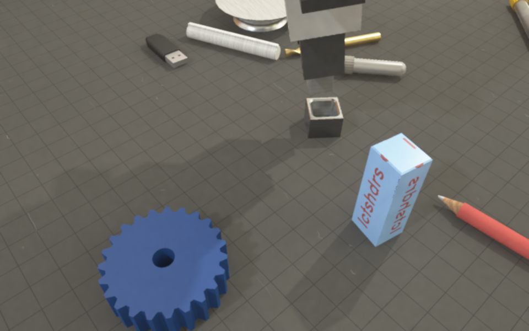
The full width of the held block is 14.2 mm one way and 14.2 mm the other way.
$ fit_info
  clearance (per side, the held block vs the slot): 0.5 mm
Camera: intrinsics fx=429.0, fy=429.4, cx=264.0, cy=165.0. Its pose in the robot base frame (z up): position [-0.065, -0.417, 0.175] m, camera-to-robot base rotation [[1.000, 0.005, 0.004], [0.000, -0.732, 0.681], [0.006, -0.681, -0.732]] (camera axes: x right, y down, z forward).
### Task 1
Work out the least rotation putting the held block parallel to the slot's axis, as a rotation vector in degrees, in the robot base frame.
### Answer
[1, 7, 0]

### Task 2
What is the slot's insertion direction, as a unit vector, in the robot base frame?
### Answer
[0.00, 0.00, -1.00]

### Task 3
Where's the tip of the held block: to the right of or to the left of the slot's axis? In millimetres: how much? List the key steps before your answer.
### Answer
Leading end at [320, 86], slot at [324, 107]
Gap along the axis ≈ 15.2 mm
Pushed straight in, it lands at [317, 106]
Its miss has a component of 7.0 px to the left
Scale that way ≈ 1.67 px/mm
Offset = 7.0 / 1.67 = 4.2 mm
So: Left, 4.2 mm

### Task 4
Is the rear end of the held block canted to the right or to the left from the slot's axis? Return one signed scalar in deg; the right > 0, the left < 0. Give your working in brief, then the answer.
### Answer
Leading end at [320, 86]
10 mm back along its center line: [319, 71]
If it were straight, that would be at [321, 71]
The difference has a component of 2.2 px to the left
At about 1.79 px/mm, that's 2.2 / 1.79 = 1.2 mm
Its rear end leans asin(1.2 / 10) = 7° that way, so its leading end points to the right
So: -7

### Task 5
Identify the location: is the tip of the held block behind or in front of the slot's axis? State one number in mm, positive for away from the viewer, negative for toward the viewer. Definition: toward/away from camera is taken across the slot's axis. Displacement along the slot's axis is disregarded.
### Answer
0.1

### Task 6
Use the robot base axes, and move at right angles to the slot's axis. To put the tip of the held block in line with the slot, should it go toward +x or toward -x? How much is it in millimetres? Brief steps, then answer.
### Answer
Move to the right ≈ 4.2 mm, along [0.99, -0.17, 0.00]
Move away from the viewer ≈ -0.1 mm, along [0.17, 0.99, 0.00]
x: 4.2 × 0.99 + -0.1 × 0.17 = 4.1 mm
So: +x, 4.1 mm

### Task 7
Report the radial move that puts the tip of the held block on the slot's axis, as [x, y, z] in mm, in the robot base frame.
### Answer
[4.1, -0.8, 0.0]

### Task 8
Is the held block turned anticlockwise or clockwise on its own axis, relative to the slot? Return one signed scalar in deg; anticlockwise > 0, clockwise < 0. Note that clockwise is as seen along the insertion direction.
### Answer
0

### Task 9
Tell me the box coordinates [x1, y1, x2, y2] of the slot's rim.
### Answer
[310, 99, 339, 116]

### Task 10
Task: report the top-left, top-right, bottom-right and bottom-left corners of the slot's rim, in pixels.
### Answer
[310, 100], [334, 99], [339, 115], [313, 116]

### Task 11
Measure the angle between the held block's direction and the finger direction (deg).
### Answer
10°

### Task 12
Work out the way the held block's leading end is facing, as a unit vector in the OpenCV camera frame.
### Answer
[0.12, 0.69, 0.72]

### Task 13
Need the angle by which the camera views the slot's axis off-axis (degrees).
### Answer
51°

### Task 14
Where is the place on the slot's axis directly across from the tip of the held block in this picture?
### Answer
[327, 87]
